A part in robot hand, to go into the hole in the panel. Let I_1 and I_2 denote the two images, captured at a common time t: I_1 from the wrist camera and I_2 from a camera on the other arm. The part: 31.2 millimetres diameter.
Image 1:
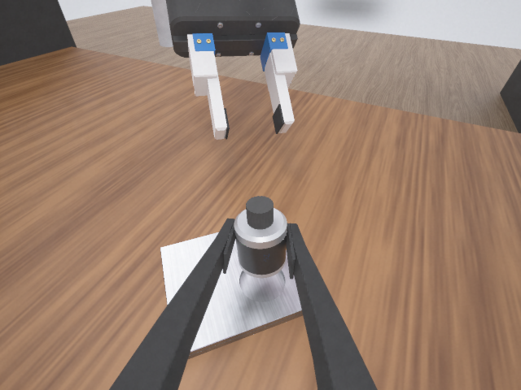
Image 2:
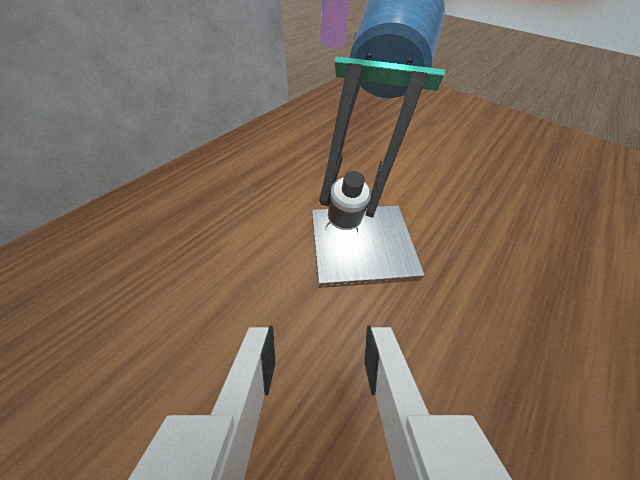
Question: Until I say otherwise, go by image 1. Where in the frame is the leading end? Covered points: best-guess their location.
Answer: (262, 260)
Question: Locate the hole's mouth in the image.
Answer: (262, 279)
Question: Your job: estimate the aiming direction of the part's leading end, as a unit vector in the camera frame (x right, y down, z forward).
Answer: [0.03, 0.79, 0.61]
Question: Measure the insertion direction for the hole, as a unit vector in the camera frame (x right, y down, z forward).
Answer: [-0.02, 0.73, 0.68]
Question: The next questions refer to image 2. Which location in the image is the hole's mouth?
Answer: (341, 230)
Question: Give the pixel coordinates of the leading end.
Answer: (344, 216)
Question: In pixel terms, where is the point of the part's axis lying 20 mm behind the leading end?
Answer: (348, 203)
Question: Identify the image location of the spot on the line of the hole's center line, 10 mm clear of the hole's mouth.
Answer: (342, 224)
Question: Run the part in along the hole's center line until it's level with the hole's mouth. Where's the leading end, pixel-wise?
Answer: (342, 231)
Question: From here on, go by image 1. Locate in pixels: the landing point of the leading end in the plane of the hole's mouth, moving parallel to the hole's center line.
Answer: (261, 278)
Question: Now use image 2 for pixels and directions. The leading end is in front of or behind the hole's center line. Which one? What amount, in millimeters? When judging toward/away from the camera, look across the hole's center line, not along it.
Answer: In front, 1.6 mm
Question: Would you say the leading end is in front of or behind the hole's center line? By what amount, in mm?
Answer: In front, 1.6 mm
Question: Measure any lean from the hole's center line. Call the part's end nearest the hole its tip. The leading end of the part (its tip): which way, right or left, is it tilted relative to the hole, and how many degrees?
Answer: Left, 2°
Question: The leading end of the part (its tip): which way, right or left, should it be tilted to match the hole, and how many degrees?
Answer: Right, 2°
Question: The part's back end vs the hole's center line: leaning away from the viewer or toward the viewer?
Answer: Toward
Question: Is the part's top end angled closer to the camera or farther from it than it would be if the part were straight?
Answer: It's angled closer to the camera.
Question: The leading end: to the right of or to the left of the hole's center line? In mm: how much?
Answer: Right, 0.5 mm
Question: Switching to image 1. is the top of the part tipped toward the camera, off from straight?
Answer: no
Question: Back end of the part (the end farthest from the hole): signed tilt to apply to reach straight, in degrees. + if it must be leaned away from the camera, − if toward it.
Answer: -5°
